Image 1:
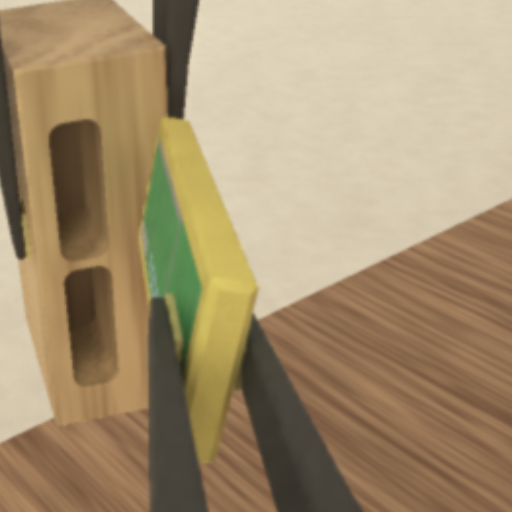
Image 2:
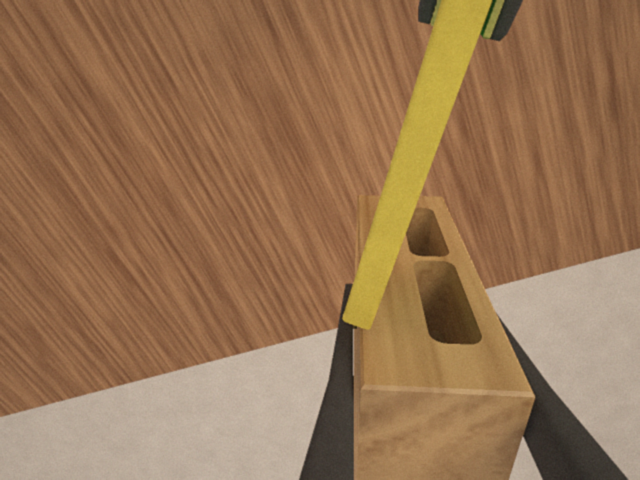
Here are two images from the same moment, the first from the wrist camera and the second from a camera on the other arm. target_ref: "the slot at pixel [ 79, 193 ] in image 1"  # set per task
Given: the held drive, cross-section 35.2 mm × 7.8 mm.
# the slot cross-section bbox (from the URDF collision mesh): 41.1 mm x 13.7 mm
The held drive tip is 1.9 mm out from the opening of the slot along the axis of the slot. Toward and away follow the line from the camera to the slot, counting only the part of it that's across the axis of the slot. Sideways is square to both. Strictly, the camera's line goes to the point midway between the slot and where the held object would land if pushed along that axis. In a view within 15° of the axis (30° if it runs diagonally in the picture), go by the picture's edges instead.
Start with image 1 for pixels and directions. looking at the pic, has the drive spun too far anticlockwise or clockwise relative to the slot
clockwise
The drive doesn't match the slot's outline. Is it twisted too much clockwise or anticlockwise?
clockwise
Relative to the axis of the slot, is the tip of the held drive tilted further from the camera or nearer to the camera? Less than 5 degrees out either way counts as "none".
Further
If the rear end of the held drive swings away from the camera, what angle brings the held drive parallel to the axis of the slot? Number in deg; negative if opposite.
10
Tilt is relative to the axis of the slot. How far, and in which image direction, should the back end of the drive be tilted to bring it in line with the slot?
8° to the right
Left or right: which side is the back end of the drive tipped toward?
Left
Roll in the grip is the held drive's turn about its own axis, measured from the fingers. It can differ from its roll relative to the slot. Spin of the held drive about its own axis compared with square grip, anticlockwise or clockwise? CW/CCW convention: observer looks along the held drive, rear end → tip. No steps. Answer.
Clockwise
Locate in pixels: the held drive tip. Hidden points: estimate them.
[163, 180]
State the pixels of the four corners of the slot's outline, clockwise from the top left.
[46, 125], [99, 116], [110, 255], [61, 263]
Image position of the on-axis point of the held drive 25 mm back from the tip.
[172, 217]
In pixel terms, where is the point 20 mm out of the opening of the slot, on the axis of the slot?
[97, 228]
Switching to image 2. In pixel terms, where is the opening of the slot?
[443, 296]
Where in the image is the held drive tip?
[368, 289]
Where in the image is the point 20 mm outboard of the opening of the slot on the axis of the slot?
[452, 236]
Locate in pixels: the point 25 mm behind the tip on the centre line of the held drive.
[392, 219]
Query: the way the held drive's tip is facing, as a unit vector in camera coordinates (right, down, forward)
[-0.19, 0.80, 0.56]
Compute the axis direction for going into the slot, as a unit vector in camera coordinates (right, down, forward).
[0.01, 0.88, 0.47]
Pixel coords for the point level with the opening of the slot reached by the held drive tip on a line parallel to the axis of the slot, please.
[368, 295]
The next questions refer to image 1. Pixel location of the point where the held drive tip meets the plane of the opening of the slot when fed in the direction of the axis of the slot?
[160, 177]
